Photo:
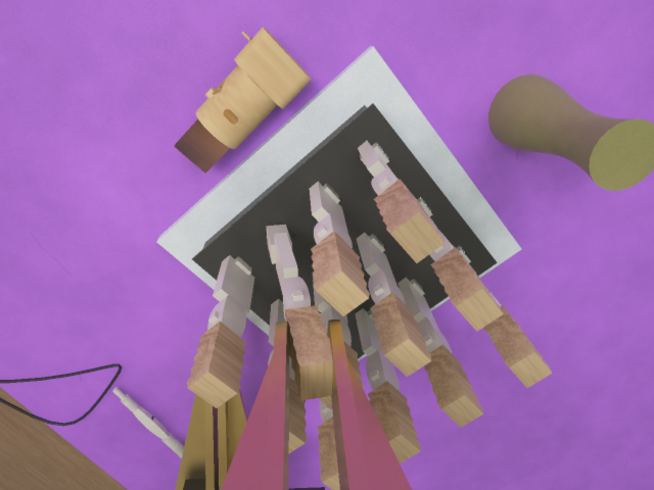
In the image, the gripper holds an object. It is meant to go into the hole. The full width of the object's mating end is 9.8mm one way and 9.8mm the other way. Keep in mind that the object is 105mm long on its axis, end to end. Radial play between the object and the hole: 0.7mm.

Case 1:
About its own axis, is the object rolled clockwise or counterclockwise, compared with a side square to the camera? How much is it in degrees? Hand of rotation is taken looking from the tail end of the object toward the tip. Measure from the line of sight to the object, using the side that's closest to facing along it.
Clockwise, 11°

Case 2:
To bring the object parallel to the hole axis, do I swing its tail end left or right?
Left

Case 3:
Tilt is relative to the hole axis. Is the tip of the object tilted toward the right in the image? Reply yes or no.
no

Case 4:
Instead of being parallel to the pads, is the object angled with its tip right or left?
Left

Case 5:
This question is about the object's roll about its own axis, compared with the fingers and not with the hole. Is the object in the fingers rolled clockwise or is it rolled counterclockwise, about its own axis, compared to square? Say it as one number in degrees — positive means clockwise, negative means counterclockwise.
0

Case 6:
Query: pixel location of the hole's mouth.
(280, 234)

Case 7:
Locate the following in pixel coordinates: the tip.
(276, 233)

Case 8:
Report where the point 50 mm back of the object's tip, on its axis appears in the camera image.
(291, 286)

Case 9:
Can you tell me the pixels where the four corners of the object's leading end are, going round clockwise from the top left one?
(266, 226), (285, 224), (285, 240), (267, 242)

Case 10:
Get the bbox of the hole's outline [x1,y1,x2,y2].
[265, 220, 296, 248]

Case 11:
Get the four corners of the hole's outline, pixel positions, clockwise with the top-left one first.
(265, 234), (281, 220), (296, 235), (280, 248)

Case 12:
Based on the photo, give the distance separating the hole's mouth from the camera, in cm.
23.3 cm

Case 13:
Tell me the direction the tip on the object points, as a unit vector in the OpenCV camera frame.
[-0.22, -0.45, 0.86]

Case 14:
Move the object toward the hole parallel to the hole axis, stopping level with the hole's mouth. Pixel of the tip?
(276, 232)

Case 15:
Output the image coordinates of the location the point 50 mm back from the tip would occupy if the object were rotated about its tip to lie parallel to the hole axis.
(272, 286)
